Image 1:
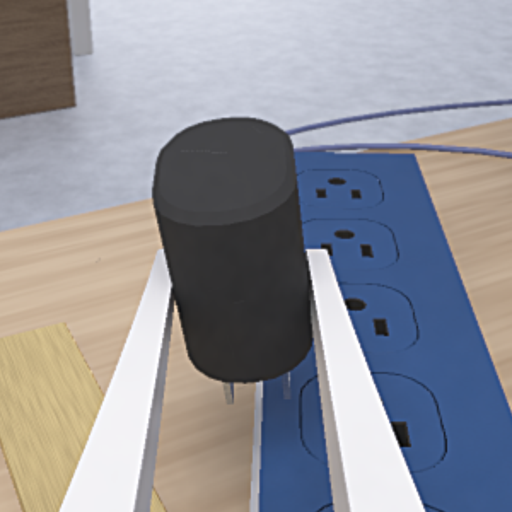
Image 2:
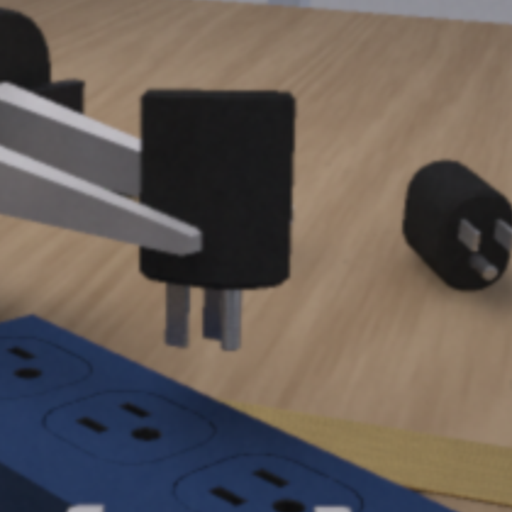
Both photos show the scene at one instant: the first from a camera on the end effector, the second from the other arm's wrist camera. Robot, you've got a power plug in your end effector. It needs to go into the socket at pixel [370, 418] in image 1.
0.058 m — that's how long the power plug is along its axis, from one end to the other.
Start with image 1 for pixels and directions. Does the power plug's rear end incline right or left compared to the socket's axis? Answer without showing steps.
Left
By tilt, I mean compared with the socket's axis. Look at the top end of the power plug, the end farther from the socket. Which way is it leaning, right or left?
Left
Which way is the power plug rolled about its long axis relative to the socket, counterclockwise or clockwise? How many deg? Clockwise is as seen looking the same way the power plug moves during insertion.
Counterclockwise, 3°
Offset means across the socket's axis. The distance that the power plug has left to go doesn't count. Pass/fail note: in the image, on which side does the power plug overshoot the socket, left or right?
Left
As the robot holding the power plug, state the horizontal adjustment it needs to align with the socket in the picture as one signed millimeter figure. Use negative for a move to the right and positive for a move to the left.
-26.1 mm
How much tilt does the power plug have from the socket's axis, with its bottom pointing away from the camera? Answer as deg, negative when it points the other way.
+10
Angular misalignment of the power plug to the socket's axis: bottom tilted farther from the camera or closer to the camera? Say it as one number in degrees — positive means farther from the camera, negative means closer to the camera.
+10
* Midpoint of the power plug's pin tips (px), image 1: (258,375)
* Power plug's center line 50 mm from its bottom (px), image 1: (228,194)
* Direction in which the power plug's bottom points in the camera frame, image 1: [0.14, 0.81, 0.56]
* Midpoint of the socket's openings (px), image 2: (128,424)
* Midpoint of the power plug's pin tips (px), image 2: (211,346)
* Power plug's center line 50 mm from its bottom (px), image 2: (216,125)
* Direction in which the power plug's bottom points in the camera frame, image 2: [-0.02, 0.97, 0.24]
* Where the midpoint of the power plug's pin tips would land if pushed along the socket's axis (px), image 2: (209,393)
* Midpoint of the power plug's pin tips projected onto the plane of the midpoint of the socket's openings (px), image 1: (257,417)
